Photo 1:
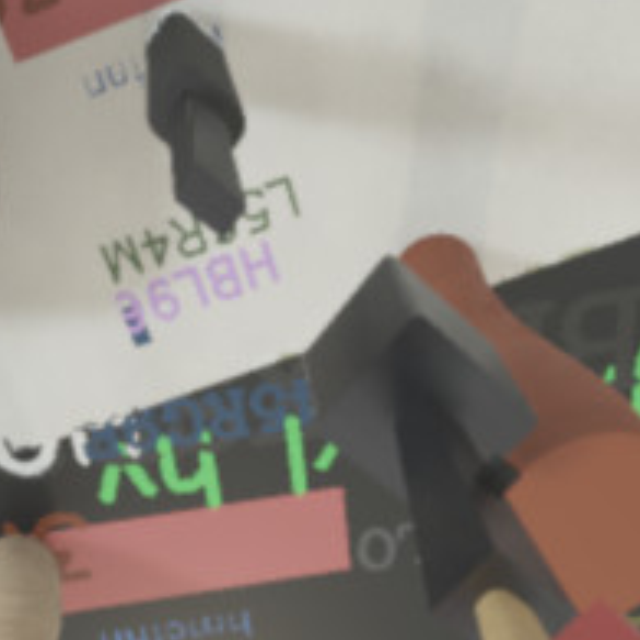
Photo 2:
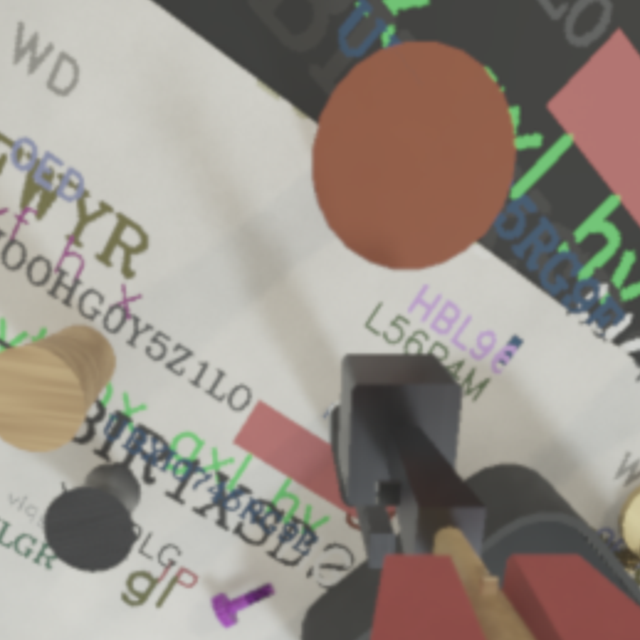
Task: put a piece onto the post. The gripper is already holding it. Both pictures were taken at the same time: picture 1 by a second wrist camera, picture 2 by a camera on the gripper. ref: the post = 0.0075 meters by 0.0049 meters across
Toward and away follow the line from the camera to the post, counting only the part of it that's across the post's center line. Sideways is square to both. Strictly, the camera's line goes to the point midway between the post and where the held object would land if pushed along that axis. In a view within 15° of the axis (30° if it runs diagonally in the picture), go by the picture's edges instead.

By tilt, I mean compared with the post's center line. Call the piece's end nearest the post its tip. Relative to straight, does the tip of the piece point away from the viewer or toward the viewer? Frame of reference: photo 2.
toward
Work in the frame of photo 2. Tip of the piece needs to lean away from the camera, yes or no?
Yes
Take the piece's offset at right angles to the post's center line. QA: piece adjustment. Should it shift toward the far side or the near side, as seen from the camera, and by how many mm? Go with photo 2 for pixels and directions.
Far side, 27.4 mm
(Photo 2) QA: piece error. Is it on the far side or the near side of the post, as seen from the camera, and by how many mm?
Near side, 27.4 mm
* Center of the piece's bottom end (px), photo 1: (398, 354)
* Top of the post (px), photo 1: (210, 202)
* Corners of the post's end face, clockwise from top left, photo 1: (197, 162), (249, 206), (223, 241), (172, 198)
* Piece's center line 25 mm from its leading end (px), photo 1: (433, 437)
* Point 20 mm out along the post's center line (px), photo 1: (220, 256)
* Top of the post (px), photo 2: (382, 551)
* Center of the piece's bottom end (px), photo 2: (386, 408)
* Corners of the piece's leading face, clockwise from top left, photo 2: (341, 353), (438, 352), (429, 460), (338, 460)
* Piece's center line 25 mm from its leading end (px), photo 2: (406, 453)
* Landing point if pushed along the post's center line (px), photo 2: (385, 405)
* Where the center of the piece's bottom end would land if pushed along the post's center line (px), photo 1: (395, 346)
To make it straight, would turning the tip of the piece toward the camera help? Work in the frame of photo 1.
Yes
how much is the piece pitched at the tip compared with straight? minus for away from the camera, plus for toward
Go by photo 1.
-2°
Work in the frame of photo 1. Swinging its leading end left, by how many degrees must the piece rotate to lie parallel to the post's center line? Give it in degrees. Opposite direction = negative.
1
